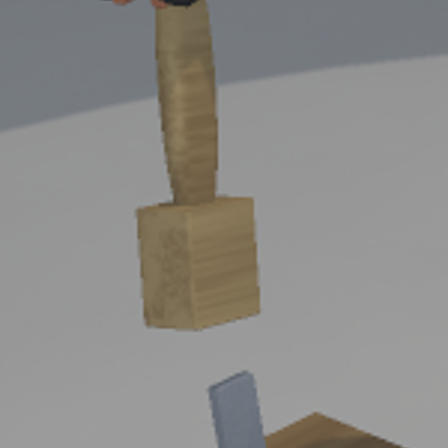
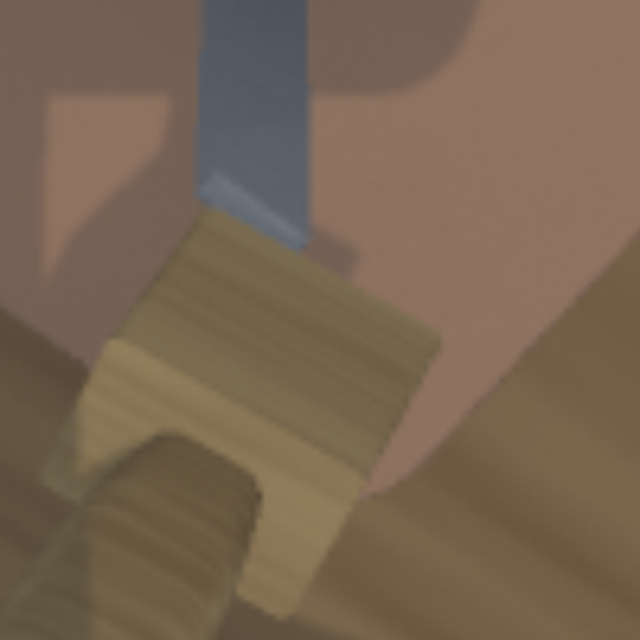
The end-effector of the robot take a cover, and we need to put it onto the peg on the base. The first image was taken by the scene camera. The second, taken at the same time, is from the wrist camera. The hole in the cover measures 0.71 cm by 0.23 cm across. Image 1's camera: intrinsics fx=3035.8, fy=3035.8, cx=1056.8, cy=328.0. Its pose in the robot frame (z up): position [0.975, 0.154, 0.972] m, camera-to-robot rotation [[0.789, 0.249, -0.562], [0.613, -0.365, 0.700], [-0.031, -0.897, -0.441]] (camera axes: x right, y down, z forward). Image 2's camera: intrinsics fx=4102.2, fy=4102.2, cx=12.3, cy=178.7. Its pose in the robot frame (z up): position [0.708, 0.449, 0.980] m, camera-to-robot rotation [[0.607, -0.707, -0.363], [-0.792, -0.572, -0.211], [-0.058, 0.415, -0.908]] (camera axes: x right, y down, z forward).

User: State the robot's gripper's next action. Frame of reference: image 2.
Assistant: Tilt the cover's tail end 15.3° to the right, pivoting on its leading end. Roll it 13.9° clockwise, as seen from its tail end. Shift the cover 2.0 mm to the left and 1.8 mm toward the viewer. Then push it straight on.
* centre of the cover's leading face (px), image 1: (203, 320)
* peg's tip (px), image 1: (230, 379)
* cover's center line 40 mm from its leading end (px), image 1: (183, 43)
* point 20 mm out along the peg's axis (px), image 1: (209, 255)
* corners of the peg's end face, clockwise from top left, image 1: (211, 385), (244, 370), (249, 372), (216, 387)
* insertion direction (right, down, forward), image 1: [0.03, 0.90, 0.44]
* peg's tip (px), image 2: (252, 221)
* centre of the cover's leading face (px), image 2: (289, 336)
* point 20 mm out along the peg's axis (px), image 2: (250, 386)
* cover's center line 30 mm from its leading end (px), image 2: (123, 601)
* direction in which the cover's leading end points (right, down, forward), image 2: [0.32, -0.38, 0.87]
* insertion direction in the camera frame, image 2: [0.06, -0.42, 0.91]
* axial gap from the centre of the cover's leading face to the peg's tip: 10.6 mm
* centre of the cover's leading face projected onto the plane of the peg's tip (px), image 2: (289, 251)
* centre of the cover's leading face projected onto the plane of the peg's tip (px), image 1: (214, 385)

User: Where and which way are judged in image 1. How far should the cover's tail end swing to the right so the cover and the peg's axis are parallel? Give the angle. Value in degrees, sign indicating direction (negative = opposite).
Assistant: -5.4

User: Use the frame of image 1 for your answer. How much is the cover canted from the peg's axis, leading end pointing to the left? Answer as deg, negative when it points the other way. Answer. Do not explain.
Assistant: 5.4
